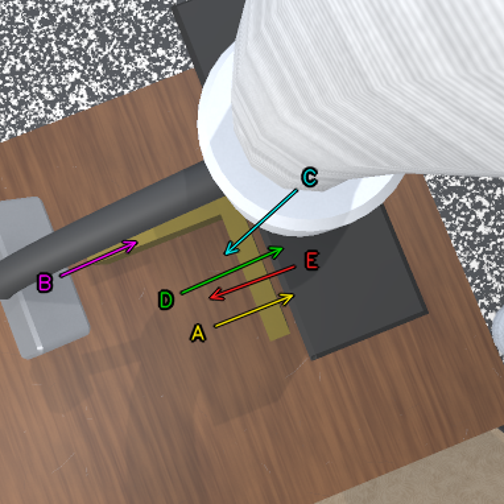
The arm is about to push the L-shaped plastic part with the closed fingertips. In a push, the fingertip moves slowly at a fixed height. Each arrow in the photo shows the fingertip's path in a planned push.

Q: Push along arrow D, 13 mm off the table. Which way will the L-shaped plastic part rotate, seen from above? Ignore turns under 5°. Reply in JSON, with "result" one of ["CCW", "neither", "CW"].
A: {"result": "CCW"}

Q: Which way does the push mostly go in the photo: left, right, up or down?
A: right
